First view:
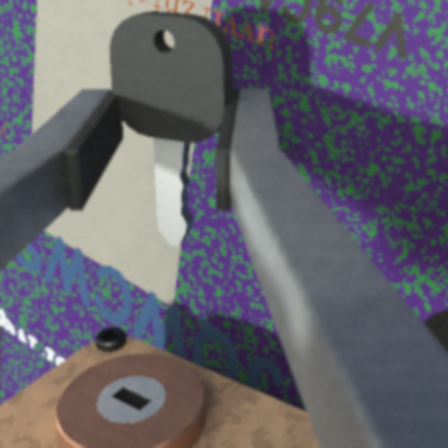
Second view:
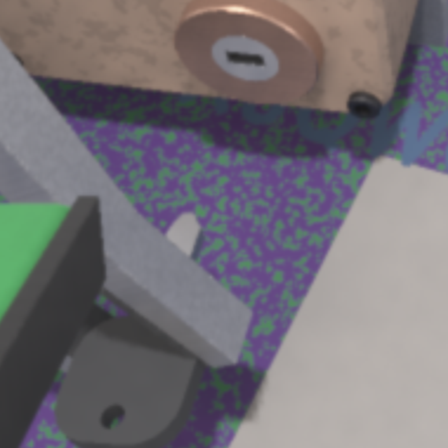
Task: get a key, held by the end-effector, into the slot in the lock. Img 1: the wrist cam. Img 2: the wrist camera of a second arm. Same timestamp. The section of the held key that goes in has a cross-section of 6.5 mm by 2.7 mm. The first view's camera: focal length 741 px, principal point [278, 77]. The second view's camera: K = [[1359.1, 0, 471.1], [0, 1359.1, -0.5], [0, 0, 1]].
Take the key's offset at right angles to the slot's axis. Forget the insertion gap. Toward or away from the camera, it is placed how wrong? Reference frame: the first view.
Too far away from the camera
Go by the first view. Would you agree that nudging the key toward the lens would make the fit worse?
No
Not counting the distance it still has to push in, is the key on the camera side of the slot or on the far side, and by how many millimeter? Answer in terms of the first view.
On the far side, 5.4 mm.
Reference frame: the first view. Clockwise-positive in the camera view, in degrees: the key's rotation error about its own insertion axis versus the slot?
-11°
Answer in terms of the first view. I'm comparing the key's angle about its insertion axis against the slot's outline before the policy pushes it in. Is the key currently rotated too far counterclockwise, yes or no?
Yes.
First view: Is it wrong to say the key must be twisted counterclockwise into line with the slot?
Yes
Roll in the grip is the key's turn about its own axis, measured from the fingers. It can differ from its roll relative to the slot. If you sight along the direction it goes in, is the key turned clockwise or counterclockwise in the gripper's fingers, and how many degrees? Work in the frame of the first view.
Clockwise, 22 degrees
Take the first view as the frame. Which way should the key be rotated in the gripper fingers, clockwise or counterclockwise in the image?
Counterclockwise
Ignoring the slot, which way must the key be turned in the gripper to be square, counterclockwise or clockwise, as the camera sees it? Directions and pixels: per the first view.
It must be turned counterclockwise in the gripper.
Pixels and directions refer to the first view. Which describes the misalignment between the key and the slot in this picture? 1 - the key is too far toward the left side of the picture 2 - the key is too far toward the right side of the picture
2
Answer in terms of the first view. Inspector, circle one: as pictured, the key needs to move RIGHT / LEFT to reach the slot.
Left
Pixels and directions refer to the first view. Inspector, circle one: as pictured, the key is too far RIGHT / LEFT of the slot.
Right
